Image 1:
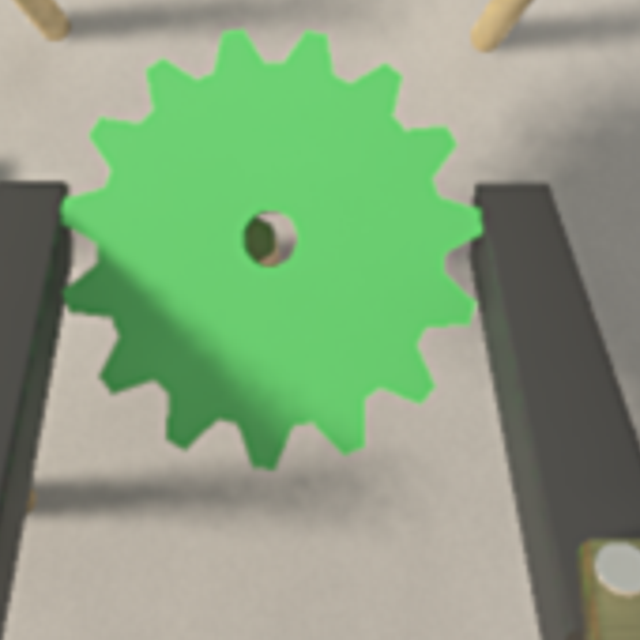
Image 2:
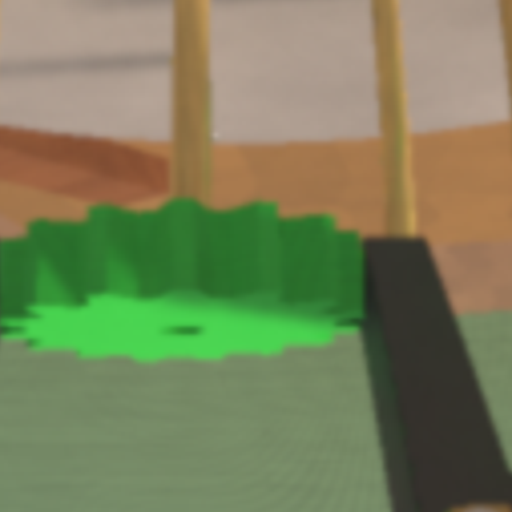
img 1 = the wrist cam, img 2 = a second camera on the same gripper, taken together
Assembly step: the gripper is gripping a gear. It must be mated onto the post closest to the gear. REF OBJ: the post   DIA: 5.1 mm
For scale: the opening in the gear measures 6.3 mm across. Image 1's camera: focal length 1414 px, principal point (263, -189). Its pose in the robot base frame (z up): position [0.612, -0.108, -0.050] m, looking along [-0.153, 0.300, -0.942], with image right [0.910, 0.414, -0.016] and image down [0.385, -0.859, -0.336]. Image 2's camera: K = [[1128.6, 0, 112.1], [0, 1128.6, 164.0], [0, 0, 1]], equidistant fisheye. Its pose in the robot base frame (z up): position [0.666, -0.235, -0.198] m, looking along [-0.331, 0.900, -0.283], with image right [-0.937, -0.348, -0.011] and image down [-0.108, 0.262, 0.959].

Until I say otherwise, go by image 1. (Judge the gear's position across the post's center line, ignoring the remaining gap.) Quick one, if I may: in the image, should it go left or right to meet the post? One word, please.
left

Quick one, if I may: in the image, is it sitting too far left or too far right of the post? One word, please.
right

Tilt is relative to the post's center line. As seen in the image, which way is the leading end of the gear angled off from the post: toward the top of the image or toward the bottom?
top

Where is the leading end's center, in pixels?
(272, 239)

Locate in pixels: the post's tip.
(256, 239)

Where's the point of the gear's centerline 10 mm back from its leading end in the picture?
(269, 238)

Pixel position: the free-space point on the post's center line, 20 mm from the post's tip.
(253, 229)

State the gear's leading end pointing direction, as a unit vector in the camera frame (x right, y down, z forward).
[0.03, 0.29, 0.96]

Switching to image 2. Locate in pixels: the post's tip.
(194, 242)

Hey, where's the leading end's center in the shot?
(179, 252)

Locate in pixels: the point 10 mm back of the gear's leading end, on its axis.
(181, 325)

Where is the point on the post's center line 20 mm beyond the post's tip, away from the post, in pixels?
(194, 391)

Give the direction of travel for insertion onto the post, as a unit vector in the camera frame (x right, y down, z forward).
[0.01, -0.96, 0.28]

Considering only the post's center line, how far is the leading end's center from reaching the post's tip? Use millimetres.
1 mm

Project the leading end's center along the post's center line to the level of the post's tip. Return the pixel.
(179, 242)

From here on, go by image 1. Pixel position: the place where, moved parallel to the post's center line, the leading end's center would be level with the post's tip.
(272, 239)
